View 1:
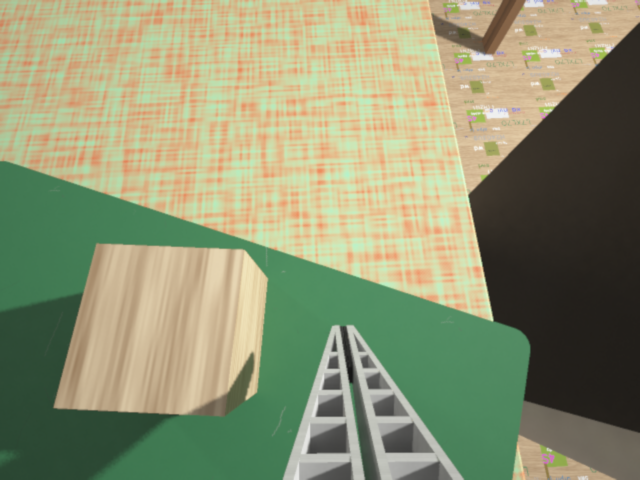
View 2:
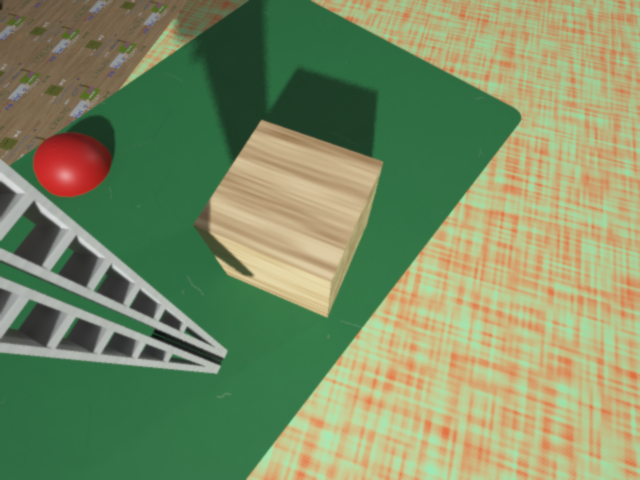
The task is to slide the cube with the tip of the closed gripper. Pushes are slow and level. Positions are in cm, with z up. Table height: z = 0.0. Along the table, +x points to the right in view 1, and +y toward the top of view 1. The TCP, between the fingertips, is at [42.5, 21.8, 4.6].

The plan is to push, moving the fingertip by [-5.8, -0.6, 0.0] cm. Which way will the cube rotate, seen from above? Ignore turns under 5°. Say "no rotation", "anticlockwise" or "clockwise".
clockwise

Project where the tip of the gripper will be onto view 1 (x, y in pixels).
[211, 346]

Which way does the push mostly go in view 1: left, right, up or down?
left

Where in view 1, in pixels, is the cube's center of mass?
[186, 327]

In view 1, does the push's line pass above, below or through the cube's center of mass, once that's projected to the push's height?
Below it

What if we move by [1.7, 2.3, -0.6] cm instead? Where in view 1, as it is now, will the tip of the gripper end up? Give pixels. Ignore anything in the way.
[376, 284]

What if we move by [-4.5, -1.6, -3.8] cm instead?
[256, 365]
